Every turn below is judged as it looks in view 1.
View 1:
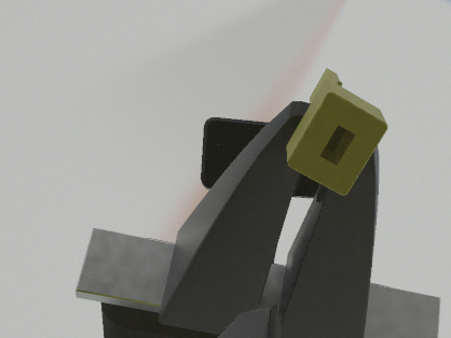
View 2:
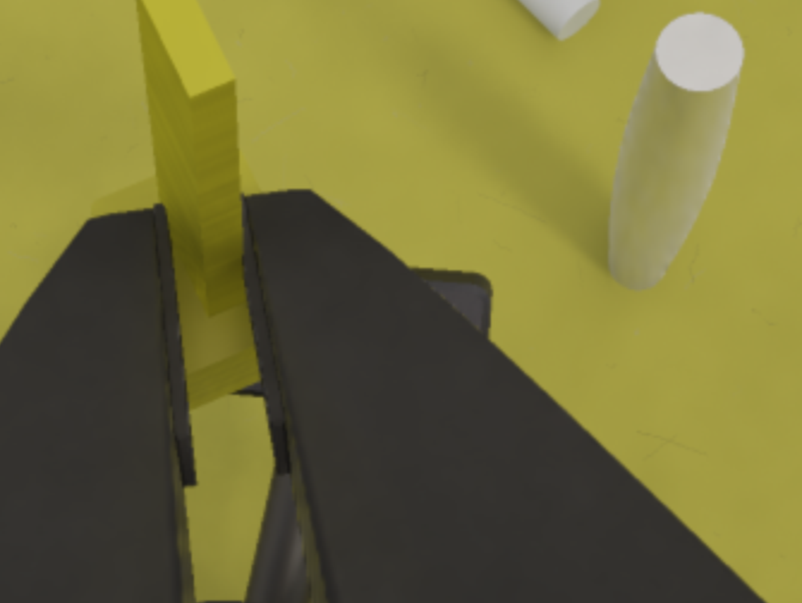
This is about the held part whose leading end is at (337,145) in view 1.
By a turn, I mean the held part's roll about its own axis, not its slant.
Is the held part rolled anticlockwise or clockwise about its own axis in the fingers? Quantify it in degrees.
Clockwise, 17 degrees
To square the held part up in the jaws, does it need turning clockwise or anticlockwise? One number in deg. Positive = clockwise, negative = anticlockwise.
-17
